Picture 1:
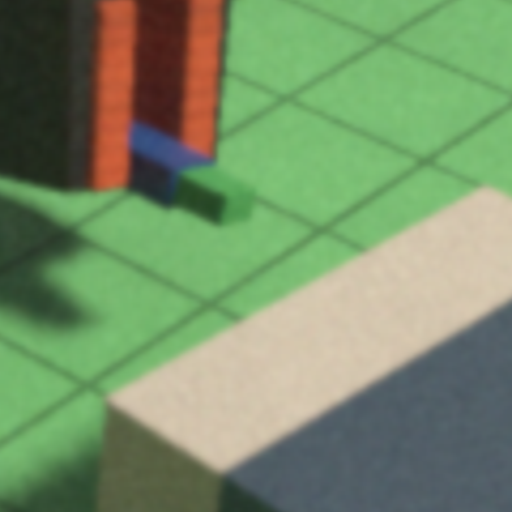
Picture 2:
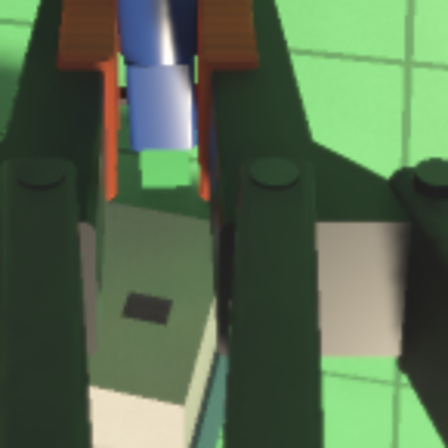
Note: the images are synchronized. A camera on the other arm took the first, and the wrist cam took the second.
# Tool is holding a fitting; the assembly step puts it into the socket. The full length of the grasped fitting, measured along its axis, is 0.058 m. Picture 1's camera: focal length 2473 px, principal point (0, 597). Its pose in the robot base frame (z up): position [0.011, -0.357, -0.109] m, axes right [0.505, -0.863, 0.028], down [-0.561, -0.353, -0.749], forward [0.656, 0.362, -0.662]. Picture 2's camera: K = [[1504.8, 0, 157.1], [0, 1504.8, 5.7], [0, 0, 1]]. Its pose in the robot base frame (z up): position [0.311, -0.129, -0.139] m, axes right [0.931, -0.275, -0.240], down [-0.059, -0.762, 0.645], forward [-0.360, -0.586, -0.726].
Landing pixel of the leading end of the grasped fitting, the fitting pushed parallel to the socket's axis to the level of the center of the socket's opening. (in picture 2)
(165, 312)
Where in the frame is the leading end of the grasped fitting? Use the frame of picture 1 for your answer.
(238, 208)
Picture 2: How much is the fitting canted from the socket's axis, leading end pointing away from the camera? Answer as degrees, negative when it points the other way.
-2
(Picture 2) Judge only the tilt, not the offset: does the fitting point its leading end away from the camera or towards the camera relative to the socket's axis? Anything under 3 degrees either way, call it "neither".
neither
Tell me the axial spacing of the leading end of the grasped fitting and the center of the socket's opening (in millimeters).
29.0
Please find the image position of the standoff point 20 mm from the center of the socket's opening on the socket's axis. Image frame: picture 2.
(146, 216)
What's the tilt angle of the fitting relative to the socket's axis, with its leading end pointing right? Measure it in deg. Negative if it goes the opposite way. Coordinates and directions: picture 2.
3
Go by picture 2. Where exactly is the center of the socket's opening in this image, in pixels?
(147, 308)
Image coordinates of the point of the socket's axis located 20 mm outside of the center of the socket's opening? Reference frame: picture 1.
(280, 249)
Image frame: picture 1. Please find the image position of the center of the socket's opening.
(415, 326)
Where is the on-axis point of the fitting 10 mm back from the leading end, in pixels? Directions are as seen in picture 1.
(174, 177)
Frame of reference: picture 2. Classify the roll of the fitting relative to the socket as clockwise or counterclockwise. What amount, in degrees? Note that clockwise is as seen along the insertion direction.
14 degrees counterclockwise
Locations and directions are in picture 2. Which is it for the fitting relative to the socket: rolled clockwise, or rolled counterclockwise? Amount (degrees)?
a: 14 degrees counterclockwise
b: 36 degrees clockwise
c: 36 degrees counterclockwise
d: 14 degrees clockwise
a
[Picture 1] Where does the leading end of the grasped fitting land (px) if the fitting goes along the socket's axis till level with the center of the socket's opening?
(430, 316)
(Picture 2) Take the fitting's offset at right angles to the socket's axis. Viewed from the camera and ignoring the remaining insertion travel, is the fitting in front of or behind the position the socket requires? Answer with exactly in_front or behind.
in_front
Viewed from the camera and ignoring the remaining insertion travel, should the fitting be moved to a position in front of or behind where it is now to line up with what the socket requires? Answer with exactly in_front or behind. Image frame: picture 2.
behind
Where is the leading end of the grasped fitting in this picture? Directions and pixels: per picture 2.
(166, 175)
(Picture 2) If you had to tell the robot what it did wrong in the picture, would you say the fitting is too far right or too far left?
I'd say it's too far right.
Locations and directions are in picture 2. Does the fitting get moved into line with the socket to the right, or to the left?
left
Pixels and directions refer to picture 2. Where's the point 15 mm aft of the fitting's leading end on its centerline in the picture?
(161, 90)
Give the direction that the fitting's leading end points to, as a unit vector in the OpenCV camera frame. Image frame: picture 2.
[0.04, 0.77, 0.63]
